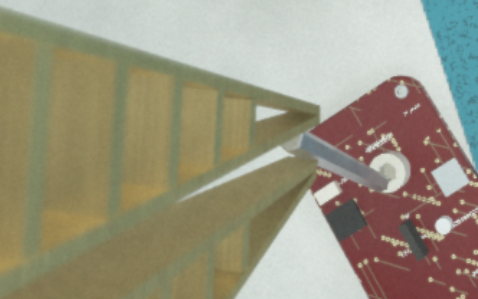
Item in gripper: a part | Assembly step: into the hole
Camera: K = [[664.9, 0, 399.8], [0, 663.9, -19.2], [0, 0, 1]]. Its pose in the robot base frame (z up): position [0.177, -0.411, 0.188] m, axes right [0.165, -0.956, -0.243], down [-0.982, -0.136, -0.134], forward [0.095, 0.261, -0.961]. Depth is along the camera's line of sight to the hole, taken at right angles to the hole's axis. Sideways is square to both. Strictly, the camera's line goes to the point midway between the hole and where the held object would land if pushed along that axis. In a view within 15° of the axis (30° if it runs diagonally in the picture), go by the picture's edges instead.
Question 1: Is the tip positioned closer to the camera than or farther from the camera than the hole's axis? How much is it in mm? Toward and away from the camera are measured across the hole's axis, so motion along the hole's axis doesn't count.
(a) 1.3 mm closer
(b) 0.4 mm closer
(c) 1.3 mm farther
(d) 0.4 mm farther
a
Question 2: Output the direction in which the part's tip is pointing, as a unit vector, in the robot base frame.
[-0.26, 0.01, -0.97]
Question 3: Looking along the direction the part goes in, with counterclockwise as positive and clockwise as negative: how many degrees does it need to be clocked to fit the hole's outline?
13°
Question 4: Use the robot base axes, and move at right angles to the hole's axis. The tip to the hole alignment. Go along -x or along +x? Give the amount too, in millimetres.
0.4 mm +x
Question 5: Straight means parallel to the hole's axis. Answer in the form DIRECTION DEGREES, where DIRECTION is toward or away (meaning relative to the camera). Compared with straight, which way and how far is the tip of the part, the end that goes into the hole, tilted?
away 10
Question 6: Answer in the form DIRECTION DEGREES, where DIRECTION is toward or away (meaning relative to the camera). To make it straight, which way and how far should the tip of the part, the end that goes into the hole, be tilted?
toward 10
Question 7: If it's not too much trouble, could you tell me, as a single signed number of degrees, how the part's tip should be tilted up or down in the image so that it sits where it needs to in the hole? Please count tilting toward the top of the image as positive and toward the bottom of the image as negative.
+11°
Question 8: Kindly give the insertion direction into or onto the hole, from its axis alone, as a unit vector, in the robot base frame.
[0.00, 0.00, -1.00]
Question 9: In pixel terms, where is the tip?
(380, 183)
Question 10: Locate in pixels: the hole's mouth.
(386, 173)
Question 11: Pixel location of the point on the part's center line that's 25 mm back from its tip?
(358, 171)
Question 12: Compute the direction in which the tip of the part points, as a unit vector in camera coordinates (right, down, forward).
[0.18, 0.38, 0.91]
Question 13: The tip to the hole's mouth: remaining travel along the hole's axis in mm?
12.9 mm
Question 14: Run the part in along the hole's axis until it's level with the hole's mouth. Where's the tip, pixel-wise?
(393, 176)
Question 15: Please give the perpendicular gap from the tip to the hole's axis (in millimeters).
2.1
